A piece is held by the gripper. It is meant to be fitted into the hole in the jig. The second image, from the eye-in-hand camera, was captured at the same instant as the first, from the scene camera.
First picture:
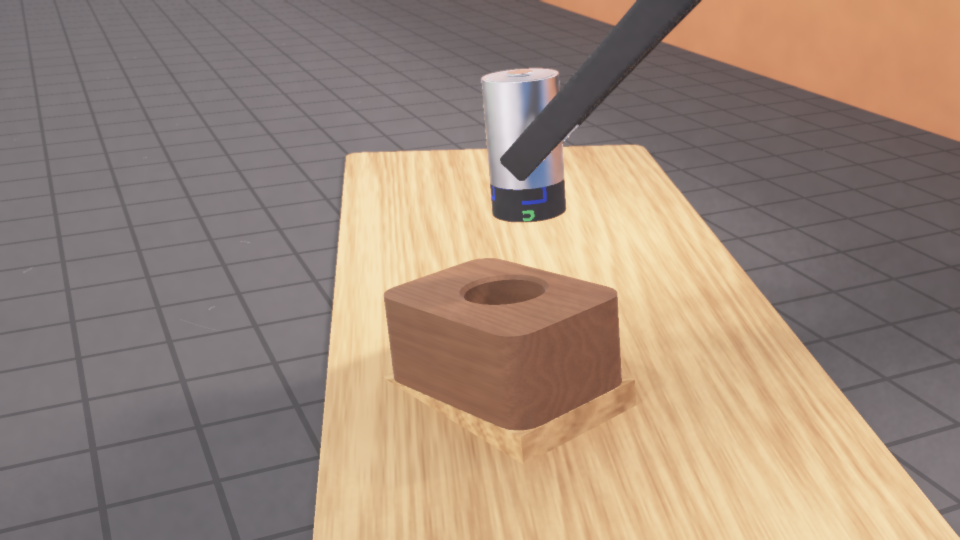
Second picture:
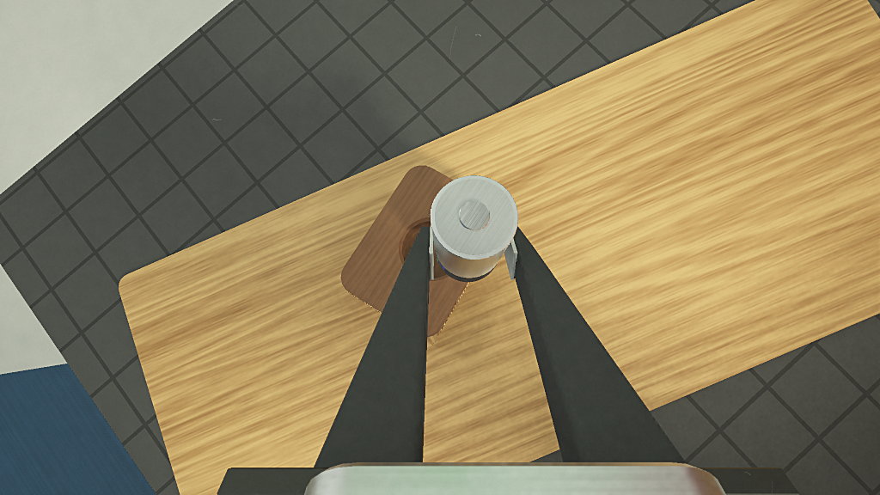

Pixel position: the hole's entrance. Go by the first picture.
(504, 289)
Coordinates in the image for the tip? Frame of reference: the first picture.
(529, 211)
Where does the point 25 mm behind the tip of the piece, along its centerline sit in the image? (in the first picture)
(525, 157)
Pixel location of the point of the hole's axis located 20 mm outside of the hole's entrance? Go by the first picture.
(500, 245)
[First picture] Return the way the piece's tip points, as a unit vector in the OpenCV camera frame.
[0.08, 0.94, 0.34]
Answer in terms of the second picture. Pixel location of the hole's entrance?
(431, 248)
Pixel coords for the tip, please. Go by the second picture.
(467, 250)
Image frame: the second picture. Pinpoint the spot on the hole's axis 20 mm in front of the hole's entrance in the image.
(430, 239)
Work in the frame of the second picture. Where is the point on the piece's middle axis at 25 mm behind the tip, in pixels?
(469, 239)
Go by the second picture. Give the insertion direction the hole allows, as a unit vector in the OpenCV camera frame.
[0.00, 0.24, 0.97]
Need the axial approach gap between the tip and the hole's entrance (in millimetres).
29.7
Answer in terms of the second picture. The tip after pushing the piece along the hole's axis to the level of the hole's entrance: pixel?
(464, 262)
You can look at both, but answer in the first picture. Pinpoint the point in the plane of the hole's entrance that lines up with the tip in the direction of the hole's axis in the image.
(534, 275)
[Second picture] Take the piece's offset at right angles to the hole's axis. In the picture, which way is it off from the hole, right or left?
right
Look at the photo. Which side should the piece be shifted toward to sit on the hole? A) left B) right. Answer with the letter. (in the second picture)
A
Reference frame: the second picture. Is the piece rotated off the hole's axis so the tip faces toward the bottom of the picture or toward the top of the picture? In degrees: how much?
1 degree up
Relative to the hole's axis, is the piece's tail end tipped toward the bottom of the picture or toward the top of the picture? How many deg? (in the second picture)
1 degree down
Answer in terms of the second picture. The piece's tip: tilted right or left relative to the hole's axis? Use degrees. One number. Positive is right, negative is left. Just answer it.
1
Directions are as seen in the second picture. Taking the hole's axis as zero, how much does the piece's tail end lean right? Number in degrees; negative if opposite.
-1
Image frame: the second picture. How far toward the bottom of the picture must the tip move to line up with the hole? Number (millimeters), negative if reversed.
-8.5
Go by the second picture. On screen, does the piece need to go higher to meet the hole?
Yes
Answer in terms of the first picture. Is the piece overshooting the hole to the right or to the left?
right
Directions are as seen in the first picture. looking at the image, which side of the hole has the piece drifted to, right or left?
right
